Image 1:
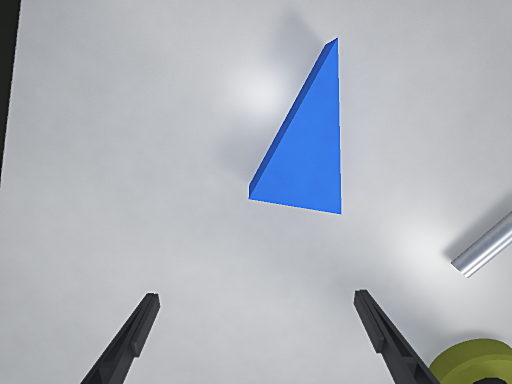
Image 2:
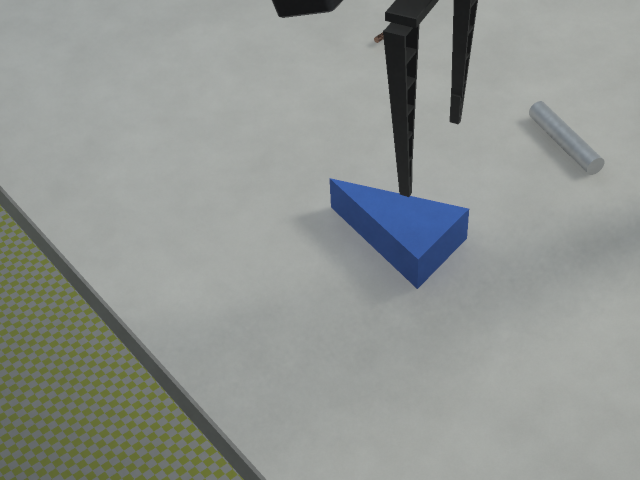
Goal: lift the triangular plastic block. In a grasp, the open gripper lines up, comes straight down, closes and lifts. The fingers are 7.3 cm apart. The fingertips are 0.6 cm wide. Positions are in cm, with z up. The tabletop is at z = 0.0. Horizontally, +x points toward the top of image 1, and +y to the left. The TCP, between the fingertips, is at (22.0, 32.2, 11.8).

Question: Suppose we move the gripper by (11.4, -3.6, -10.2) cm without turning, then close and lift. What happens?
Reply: The fingers miss it, and close on air.
